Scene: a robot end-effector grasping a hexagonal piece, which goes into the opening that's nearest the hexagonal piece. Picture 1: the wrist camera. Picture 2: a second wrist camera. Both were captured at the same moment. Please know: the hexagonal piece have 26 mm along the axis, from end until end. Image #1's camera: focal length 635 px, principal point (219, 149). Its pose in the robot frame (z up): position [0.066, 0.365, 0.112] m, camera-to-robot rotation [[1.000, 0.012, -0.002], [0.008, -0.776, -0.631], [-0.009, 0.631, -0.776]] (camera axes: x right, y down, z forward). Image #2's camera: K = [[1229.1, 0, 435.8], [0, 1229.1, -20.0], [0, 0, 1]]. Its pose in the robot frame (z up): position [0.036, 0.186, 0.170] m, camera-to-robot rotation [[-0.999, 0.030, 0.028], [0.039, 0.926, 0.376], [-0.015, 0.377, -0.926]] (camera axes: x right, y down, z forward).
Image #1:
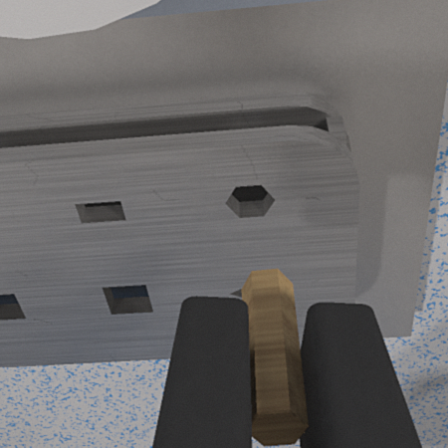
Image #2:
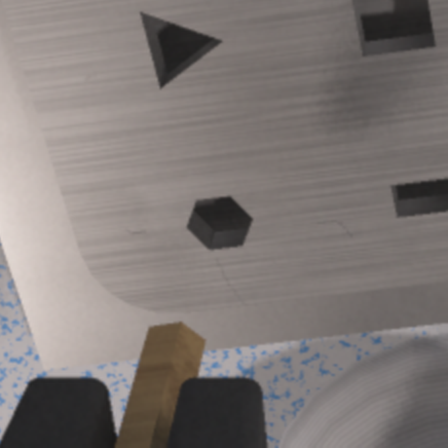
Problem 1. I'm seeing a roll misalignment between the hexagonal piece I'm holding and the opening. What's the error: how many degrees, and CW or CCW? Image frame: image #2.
3° CCW
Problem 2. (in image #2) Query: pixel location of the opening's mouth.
(219, 223)
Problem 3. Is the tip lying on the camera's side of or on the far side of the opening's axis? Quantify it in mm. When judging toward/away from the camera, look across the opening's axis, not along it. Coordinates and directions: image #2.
3 mm to the far side
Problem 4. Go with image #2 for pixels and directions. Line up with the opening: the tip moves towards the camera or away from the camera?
Towards
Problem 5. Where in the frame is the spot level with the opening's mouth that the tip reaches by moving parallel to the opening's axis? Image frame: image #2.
(207, 240)
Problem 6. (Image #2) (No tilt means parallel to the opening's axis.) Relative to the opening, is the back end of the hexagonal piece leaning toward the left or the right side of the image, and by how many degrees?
Toward the right side, 3 degrees
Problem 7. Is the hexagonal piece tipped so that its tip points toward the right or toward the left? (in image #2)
Its tip points toward the left.
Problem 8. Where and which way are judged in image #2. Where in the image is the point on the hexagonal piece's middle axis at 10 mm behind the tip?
(158, 407)
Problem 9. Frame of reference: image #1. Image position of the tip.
(267, 285)
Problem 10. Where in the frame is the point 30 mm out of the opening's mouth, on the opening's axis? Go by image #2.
(174, 366)
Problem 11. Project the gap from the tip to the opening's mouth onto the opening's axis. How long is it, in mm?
22 mm
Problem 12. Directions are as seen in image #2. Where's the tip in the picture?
(174, 343)
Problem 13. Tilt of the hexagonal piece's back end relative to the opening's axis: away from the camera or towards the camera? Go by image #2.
Away
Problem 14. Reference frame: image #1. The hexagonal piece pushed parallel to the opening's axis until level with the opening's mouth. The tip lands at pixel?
(261, 191)
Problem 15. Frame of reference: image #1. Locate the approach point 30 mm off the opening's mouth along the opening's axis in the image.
(255, 336)
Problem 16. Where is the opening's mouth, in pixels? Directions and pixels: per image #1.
(250, 201)
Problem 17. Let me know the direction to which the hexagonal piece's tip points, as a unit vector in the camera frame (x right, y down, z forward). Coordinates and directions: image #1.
[0.02, -0.53, 0.85]
